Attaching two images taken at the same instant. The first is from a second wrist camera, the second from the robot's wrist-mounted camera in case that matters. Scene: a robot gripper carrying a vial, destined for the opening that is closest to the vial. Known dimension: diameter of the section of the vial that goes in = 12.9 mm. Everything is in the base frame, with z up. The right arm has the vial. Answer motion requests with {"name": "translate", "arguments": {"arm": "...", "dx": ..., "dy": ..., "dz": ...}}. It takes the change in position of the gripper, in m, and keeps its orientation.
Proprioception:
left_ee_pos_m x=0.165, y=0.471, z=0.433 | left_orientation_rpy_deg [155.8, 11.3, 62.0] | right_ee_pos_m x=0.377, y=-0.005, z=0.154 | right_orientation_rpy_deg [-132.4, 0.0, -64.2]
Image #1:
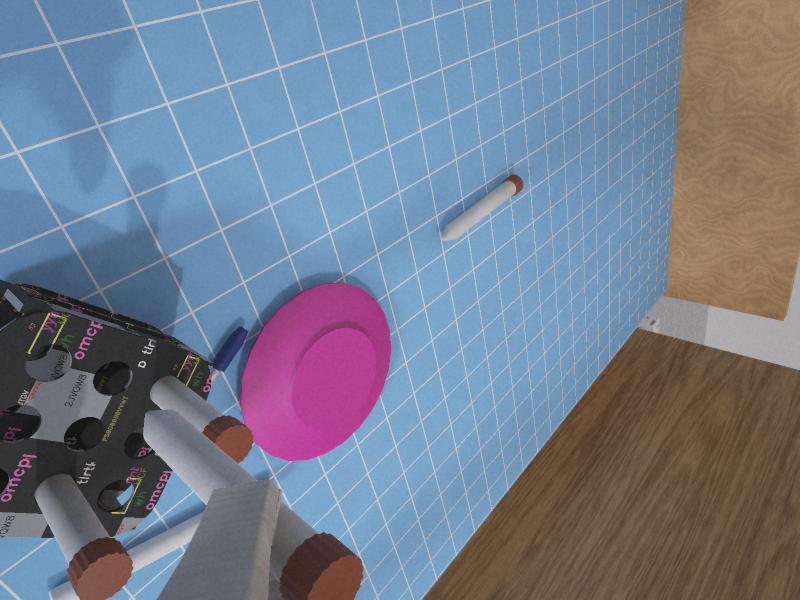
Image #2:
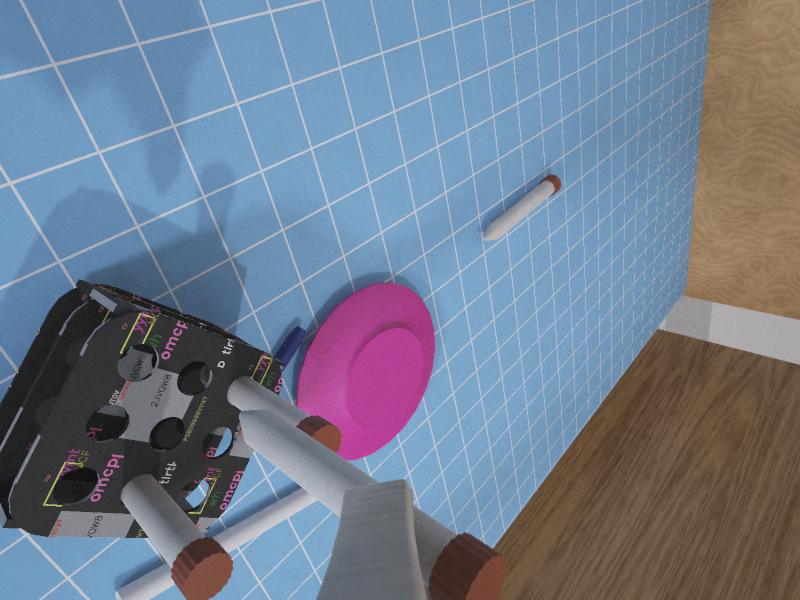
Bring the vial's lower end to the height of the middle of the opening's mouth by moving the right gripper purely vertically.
{"name": "translate", "arguments": {"arm": "right", "dx": 0.000, "dy": 0.000, "dz": -0.037}}
